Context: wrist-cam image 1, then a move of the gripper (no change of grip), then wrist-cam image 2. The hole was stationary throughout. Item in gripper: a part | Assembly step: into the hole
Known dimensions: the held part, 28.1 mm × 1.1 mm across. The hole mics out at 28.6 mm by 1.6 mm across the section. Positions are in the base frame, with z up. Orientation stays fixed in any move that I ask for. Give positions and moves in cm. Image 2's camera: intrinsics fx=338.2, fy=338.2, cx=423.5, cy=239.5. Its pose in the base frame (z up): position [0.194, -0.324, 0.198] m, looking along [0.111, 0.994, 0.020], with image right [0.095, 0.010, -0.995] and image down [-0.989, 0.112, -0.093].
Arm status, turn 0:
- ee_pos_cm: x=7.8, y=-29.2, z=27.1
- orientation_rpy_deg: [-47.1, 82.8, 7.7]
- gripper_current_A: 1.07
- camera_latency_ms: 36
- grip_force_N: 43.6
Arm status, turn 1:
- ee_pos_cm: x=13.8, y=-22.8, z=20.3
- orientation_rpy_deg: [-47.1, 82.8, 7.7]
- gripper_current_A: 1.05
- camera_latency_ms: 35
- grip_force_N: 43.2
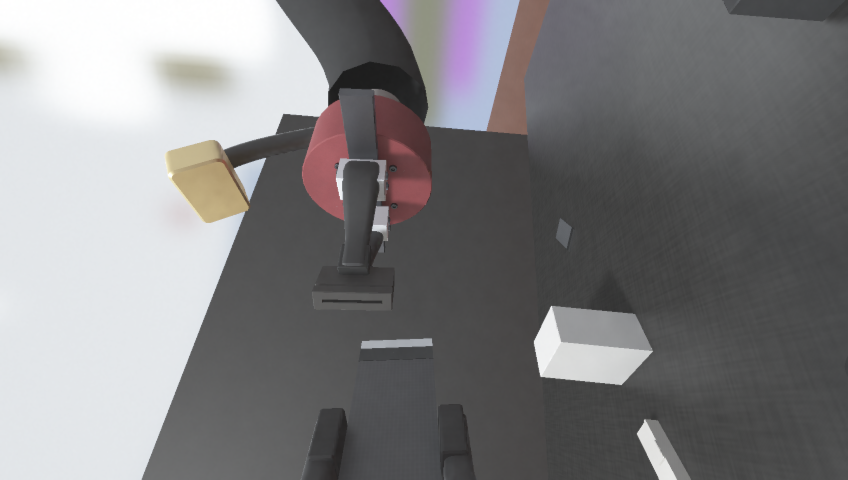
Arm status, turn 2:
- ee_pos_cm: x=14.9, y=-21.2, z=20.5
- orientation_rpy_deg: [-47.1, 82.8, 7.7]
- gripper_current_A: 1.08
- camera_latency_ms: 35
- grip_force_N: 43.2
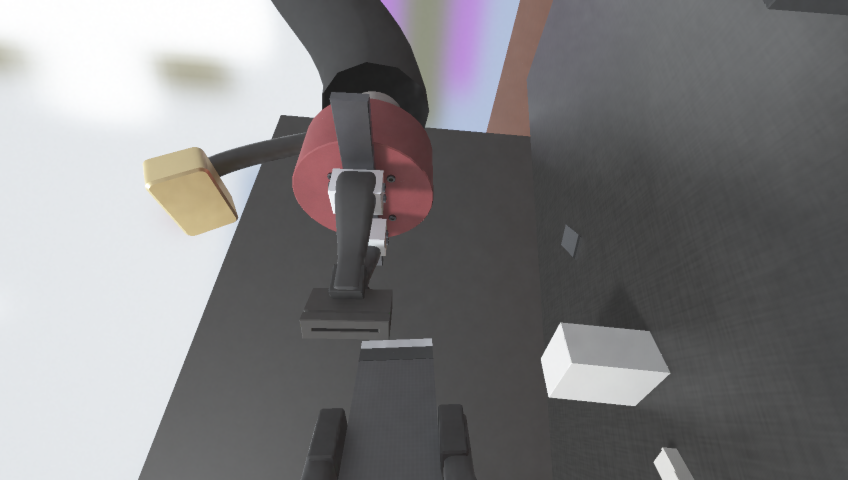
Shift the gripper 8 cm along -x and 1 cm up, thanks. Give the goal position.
x=6.9, y=-21.2, z=21.5
